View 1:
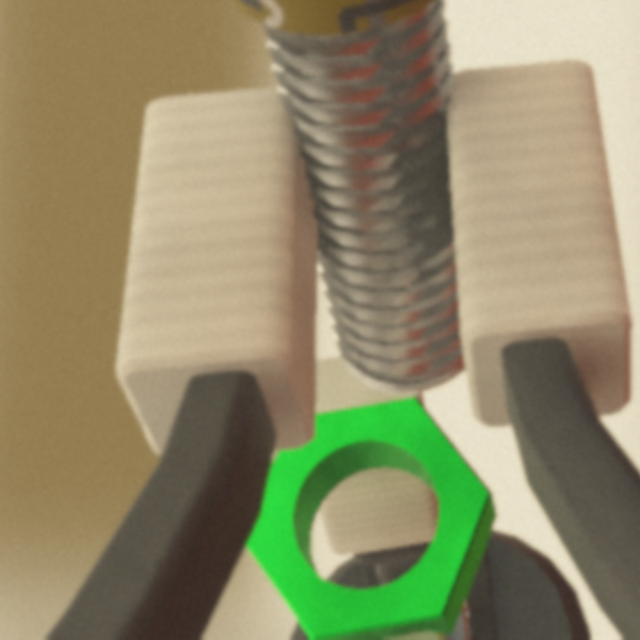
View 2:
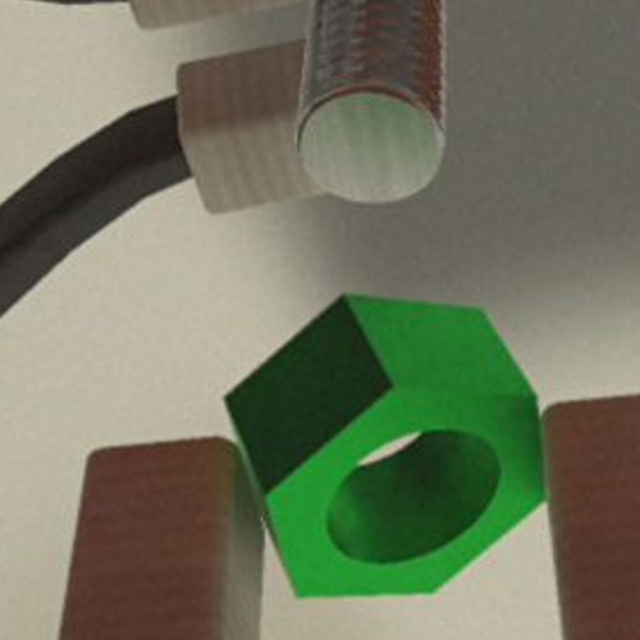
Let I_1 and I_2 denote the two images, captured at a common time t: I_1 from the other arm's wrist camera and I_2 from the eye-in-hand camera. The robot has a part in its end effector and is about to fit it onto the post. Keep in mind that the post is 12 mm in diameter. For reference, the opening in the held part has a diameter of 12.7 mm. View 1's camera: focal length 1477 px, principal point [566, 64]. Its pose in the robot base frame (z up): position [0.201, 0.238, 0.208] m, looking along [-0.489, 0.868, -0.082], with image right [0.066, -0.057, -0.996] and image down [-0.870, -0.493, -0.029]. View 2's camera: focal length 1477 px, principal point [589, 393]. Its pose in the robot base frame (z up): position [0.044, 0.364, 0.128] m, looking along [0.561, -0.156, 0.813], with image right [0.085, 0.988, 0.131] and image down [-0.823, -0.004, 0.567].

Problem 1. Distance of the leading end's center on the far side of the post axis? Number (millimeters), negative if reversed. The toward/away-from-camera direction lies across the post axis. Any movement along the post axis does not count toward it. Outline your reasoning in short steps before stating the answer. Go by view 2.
View 2: leading end at [365, 402], post at [370, 149]
View 1: leading end at [366, 513], post at [412, 337]
Let g be the gap along the axis, d the offset away from view 2's camera, and s the offset to the right in view 2
s ≈ 0.6 mm
In view 2 it looks 18.2 mm out along the axis: 0.62 g + 0.79 d = 18.2
In view 1 it looks -6.6 mm across the axis (right is positive): -0.99 d - 0.12 s = -6.6
Solving: g = 21.0 mm, d = 6.6 mm
=> 6.6
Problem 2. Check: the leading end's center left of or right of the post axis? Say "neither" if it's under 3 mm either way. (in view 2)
neither
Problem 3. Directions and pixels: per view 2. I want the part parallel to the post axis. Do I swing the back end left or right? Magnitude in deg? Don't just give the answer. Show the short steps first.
Leading end at [365, 402]
10 mm back along its center line: [414, 496]
If it were straight, that would be at [359, 510]
The difference has a component of 53.8 px right
At about 14.71 px/mm, that's 53.8 / 14.71 = 3.7 mm
Its back end leans asin(3.7 / 10) = 22° that way, so its leading end points left
=> left, 22 degrees
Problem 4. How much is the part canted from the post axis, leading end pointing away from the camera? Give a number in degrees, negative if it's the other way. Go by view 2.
5
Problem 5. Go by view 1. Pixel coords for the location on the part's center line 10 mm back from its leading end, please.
[379, 536]
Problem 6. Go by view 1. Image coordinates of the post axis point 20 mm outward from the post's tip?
[439, 487]
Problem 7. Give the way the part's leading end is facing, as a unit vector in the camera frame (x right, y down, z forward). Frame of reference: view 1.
[-0.01, -0.48, -0.88]
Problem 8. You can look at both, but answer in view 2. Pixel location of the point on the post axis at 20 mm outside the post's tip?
[360, 326]
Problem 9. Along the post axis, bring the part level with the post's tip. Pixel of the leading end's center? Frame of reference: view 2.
[374, 213]
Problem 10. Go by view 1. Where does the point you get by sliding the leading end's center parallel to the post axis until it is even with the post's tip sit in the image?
[329, 355]
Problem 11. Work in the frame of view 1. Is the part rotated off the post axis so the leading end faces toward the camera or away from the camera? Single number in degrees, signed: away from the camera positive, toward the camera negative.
-22
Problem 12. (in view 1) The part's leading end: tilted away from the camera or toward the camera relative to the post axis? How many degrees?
toward, 22 degrees
